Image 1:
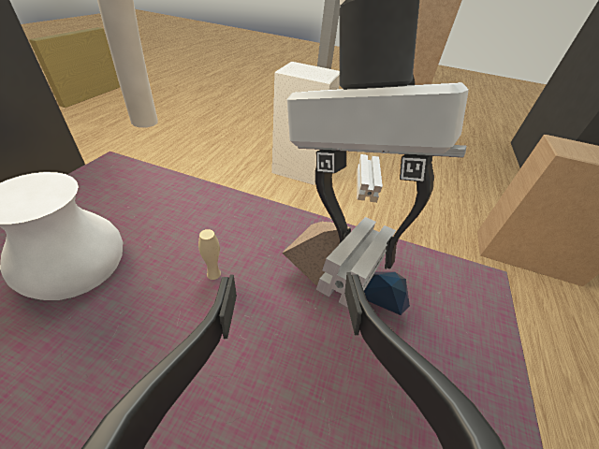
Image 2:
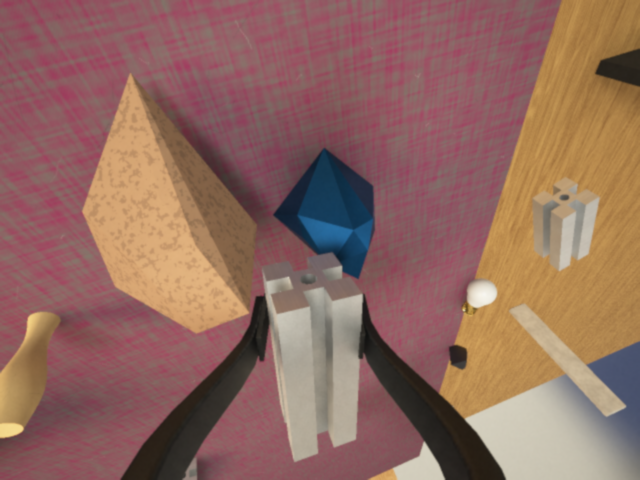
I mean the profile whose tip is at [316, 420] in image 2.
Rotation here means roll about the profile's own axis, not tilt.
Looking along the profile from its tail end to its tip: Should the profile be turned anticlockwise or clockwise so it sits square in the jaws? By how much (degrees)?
clockwise, 16°

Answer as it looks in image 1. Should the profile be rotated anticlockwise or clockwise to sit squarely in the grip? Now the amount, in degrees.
anticlockwise, 16°

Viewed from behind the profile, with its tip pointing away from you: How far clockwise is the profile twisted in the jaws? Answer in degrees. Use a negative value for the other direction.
-16

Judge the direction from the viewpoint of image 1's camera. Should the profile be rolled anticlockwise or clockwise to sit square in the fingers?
anticlockwise
